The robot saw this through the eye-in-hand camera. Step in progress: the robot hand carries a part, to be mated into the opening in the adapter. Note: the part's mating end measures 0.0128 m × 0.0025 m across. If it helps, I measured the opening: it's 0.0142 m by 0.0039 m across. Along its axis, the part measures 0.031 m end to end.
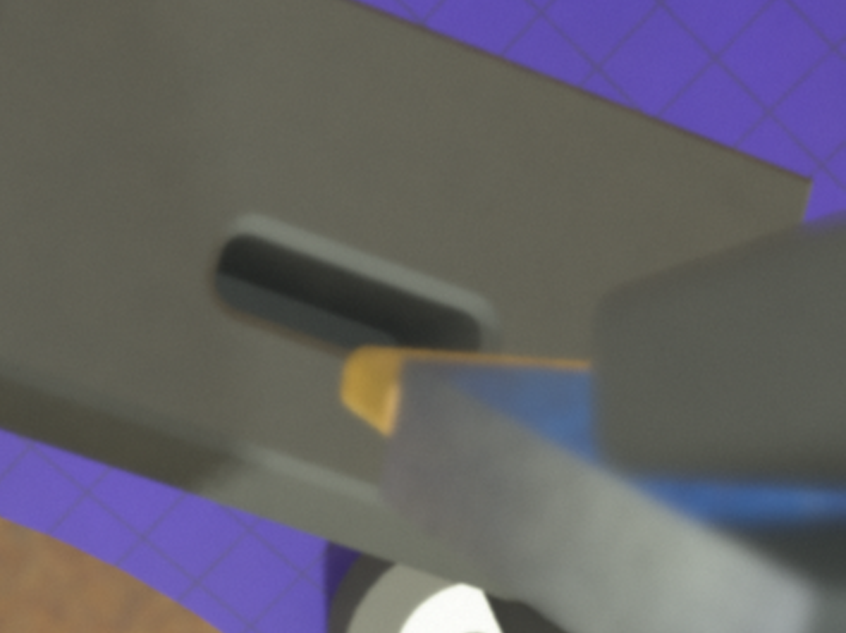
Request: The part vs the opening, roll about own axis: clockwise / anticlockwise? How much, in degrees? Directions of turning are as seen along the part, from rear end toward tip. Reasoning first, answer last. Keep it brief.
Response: Across its tip, its midline runs from (484, 412) to (495, 356)
Matched to the opening, that would run from (477, 411) to (502, 357)
So it's rolled about 15° anticlockwise
So: Anticlockwise, 15 degrees

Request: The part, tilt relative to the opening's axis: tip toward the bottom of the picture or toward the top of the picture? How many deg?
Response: Up, 17 degrees

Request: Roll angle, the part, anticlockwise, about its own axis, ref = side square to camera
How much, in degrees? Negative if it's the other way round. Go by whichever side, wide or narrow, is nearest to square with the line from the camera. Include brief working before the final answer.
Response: Across its tip, its midline runs from (484, 412) to (495, 356)
Square to the camera, that would run from (474, 409) to (506, 359)
So it's rolled about 24° anticlockwise
So: 24

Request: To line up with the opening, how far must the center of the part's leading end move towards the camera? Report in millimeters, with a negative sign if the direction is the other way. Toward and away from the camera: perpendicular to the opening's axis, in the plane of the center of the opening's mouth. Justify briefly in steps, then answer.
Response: Tip at (490, 384), opening at (356, 306)
Gap along the axis ≈ 12.3 mm
Pushed straight in, it lands at (354, 412)
Its miss has a component of 30.6 px nearer to the camera
Scale that way ≈ 19.15 px/mm
Offset = 30.6 / 19.15 = 1.6 mm
So: -1.6

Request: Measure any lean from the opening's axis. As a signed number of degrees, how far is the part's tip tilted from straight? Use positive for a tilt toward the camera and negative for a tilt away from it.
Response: -11°

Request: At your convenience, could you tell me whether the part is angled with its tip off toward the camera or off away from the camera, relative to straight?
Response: Away
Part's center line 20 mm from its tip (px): (768, 539)
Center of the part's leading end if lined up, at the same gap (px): (492, 260)
